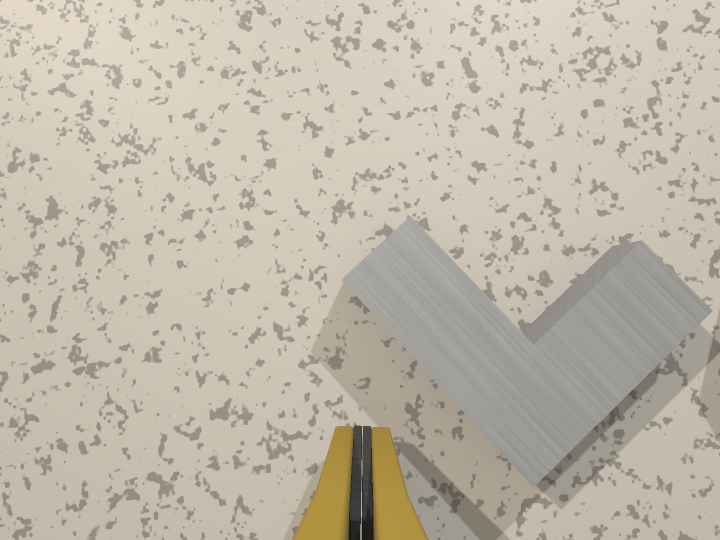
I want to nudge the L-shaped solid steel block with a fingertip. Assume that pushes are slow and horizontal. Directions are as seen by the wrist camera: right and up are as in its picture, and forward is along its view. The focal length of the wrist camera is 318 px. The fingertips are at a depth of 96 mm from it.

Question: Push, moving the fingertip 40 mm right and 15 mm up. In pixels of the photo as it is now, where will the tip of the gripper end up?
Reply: (492, 383)

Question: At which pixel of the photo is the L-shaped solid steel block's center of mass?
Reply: (515, 337)

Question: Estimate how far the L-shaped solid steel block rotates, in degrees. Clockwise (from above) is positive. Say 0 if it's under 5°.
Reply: -14

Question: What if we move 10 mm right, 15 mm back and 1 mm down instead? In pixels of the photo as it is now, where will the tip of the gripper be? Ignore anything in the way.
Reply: (402, 467)

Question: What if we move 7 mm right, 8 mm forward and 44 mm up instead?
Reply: (384, 288)

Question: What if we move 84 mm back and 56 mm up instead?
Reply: (380, 90)

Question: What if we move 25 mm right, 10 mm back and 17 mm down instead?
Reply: (454, 515)
